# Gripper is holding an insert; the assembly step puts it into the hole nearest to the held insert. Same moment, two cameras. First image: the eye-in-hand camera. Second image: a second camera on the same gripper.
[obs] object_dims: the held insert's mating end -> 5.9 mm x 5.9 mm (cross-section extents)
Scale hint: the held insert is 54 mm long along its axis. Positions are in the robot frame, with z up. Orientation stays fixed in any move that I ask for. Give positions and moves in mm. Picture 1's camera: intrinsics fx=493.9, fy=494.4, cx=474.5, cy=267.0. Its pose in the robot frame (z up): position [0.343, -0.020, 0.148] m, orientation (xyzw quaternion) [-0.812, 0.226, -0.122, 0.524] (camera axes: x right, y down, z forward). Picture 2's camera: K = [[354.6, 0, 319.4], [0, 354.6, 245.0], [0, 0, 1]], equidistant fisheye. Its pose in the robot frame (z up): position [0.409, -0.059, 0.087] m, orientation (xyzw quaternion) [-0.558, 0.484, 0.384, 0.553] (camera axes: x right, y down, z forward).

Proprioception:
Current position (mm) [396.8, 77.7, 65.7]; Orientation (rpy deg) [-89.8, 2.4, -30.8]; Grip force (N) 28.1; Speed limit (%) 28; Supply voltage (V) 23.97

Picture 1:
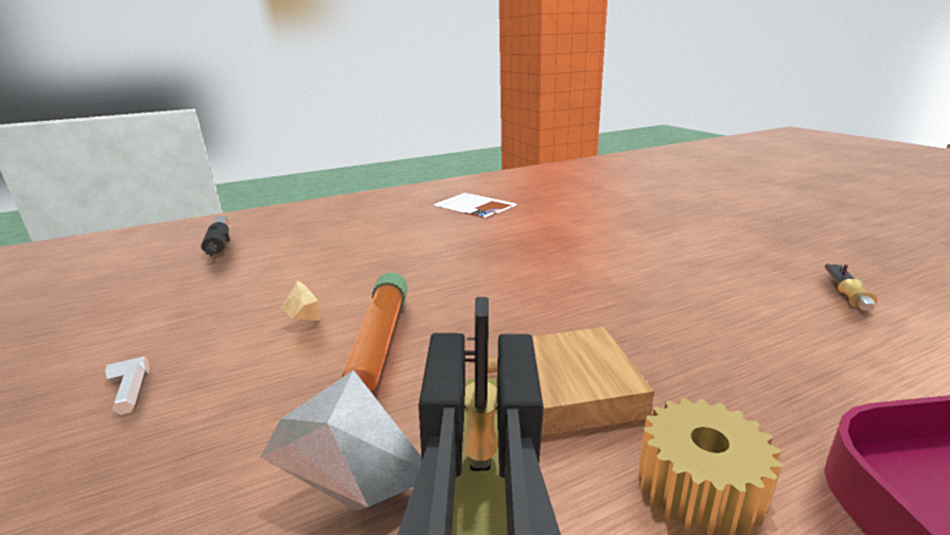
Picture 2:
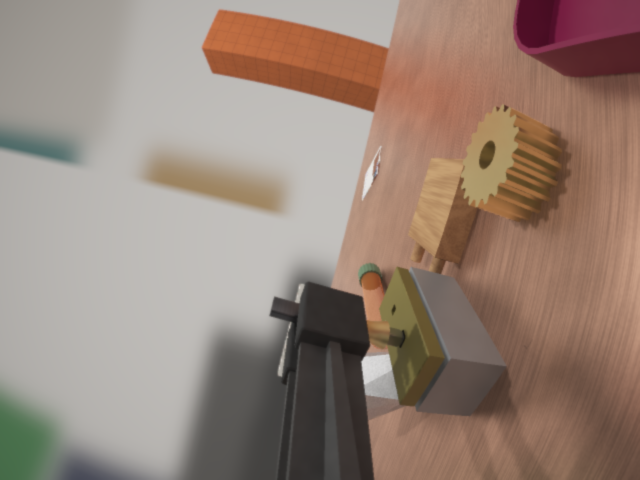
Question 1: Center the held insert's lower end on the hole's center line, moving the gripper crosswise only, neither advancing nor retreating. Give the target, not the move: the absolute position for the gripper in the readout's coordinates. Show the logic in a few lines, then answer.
Now at [396.8, 77.7, 65.7]
Move by [0.1, 0.1, 0.0]
x: 396.8 + 0.1 = 396.9
y: 77.7 + 0.1 = 77.8
z: 65.7 + 0.0 = 65.7
Final answer: [396.9, 77.8, 65.7]
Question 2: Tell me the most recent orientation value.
[-89.8, 2.4, -30.8]
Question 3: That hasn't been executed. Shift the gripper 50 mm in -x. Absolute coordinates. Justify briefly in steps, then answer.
Now at [396.8, 77.7, 65.7]
Move by [-50.0, 0.0, 0.0]
x: 396.8 - 50.0 = 346.8
y: 77.7 + 0.0 = 77.7
z: 65.7 + 0.0 = 65.7
Final answer: [346.8, 77.7, 65.7]
